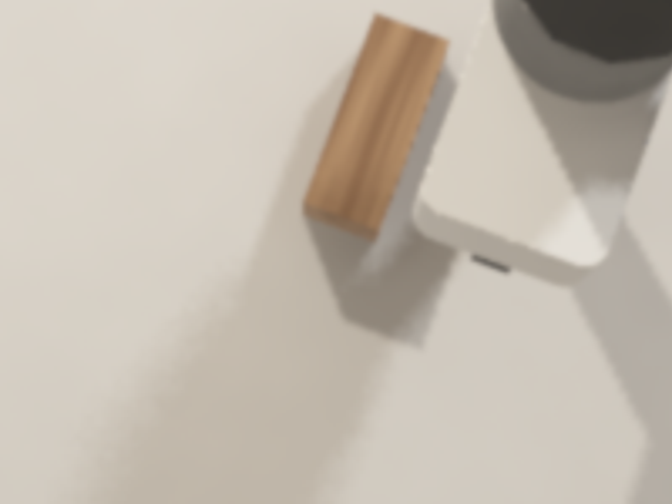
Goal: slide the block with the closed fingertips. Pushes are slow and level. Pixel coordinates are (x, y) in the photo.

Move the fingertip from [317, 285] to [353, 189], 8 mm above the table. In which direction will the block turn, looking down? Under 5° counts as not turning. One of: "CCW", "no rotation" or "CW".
no rotation
